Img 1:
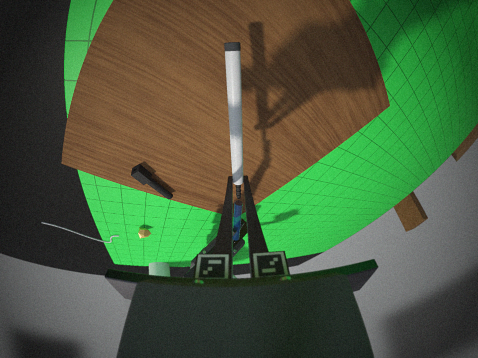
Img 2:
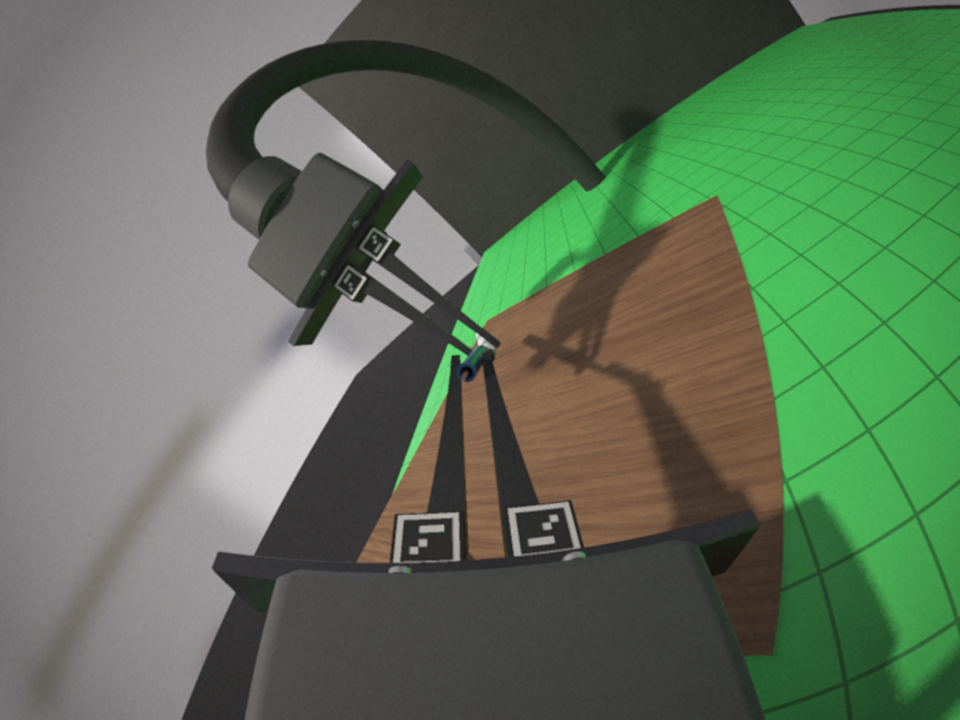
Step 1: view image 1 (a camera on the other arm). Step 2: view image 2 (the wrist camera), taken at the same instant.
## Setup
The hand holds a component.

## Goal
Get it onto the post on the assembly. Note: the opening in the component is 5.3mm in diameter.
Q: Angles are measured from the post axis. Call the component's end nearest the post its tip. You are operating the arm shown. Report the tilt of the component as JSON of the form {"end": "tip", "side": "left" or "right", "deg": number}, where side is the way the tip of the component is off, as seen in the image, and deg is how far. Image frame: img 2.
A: {"end": "tip", "side": "right", "deg": 9}
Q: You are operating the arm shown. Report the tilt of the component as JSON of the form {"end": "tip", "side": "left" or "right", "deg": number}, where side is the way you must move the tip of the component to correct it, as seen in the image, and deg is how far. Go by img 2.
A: {"end": "tip", "side": "left", "deg": 9}
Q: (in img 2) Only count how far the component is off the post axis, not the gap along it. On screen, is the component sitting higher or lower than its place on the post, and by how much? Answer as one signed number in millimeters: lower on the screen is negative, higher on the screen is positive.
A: +3.3 mm
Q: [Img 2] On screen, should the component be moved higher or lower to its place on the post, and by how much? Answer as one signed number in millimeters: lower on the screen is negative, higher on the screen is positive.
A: -3.3 mm
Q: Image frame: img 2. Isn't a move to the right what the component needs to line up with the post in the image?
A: Yes
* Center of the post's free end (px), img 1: [238, 197]
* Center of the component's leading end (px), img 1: [238, 202]
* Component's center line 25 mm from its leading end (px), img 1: [237, 221]
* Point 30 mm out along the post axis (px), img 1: [239, 217]
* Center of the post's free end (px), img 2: [491, 358]
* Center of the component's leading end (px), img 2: [481, 352]
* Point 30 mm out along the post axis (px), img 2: [496, 369]
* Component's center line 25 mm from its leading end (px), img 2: [475, 360]
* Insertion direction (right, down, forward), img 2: [-0.02, -0.20, 0.98]
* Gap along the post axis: 0.0010 m
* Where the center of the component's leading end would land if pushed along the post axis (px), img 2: [481, 351]
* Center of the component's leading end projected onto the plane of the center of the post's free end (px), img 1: [238, 202]
